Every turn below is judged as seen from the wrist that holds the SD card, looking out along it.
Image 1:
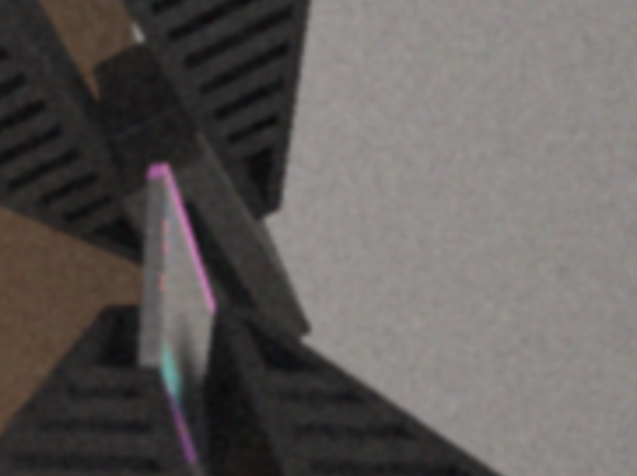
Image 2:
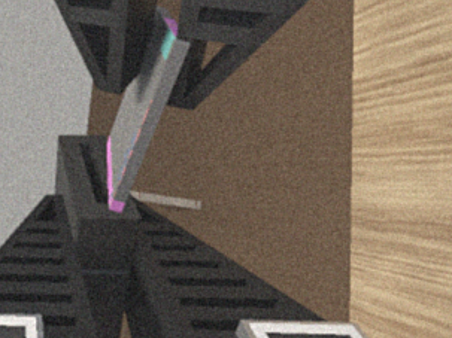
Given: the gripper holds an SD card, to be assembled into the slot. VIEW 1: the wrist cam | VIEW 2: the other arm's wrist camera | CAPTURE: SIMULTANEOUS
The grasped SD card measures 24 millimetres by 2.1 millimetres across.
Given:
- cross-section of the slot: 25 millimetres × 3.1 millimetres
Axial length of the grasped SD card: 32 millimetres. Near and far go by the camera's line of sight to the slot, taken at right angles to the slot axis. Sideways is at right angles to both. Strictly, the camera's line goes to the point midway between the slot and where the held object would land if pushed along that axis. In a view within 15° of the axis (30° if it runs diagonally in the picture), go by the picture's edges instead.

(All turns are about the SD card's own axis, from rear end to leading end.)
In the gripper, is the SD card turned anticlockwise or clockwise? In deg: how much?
20.7° anticlockwise
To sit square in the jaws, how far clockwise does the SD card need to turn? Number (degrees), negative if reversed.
20.7
